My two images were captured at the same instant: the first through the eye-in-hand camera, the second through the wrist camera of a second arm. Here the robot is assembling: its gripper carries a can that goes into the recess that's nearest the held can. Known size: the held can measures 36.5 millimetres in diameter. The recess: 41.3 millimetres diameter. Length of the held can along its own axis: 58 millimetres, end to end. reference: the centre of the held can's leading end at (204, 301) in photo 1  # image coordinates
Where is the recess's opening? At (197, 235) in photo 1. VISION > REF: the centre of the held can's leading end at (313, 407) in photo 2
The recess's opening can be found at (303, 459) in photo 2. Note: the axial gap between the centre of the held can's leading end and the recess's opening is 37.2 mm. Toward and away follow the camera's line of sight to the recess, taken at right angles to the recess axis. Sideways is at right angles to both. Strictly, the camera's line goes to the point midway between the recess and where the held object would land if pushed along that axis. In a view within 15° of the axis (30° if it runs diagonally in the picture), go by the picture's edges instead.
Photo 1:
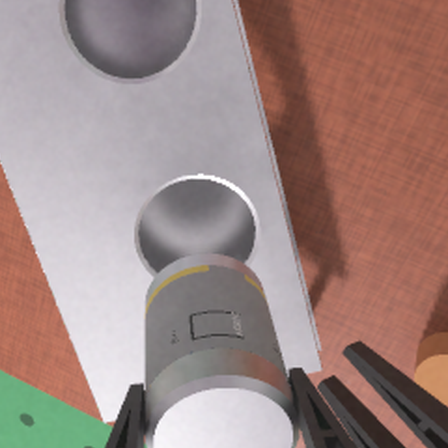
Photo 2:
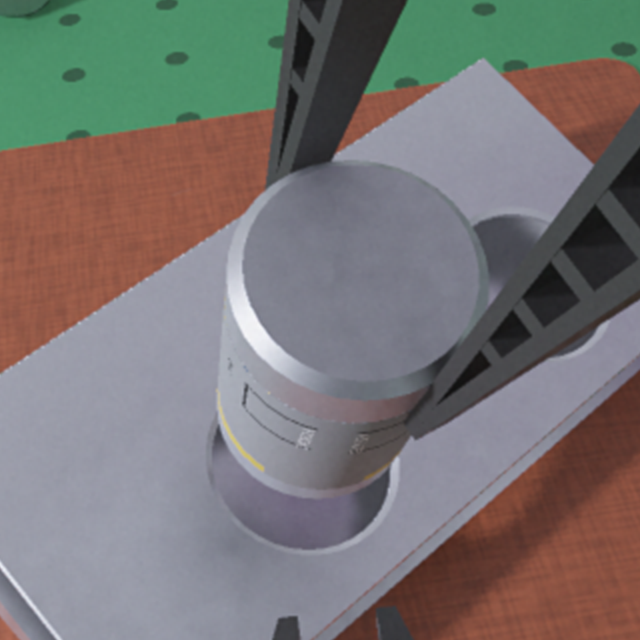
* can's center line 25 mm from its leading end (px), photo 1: (211, 352)
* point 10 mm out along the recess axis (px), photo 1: (198, 246)
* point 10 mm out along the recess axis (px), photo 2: (313, 442)
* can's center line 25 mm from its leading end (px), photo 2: (329, 358)
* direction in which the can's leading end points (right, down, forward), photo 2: [-0.04, 0.30, 0.95]
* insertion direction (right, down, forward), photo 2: [-0.15, 0.37, 0.92]
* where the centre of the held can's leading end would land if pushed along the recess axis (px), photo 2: (276, 473)
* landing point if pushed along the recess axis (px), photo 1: (199, 255)
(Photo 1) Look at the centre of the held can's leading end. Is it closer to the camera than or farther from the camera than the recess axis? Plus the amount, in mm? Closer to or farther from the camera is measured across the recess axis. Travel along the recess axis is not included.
7.4 mm farther
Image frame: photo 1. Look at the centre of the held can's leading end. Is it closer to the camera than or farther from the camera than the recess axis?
farther
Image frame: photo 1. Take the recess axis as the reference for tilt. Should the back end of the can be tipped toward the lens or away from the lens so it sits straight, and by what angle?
Toward the lens, 7.8°
